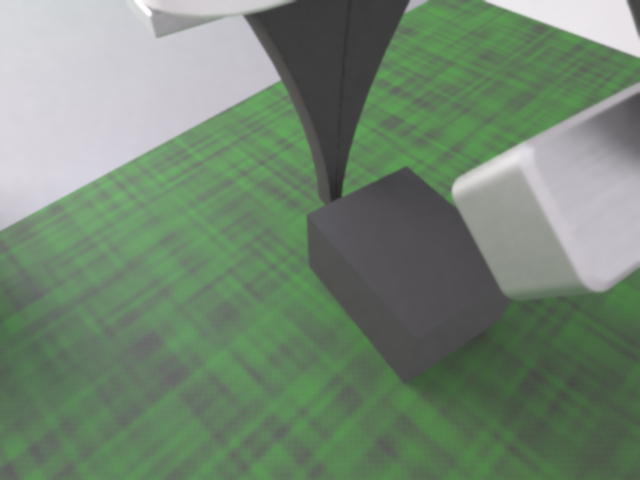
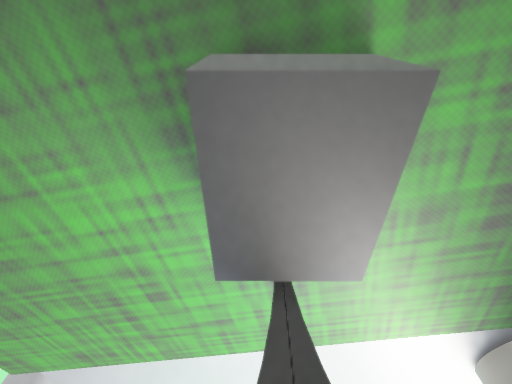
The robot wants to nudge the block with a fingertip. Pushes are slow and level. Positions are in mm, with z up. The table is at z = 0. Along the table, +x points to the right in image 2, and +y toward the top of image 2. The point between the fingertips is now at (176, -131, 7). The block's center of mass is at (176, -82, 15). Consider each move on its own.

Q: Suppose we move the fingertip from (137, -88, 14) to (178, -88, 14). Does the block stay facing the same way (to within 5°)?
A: No.

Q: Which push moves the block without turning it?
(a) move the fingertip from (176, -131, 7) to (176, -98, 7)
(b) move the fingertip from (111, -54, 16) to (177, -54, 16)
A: (a)

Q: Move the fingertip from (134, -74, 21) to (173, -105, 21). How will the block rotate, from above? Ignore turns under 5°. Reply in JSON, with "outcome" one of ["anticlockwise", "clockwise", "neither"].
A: {"outcome": "anticlockwise"}
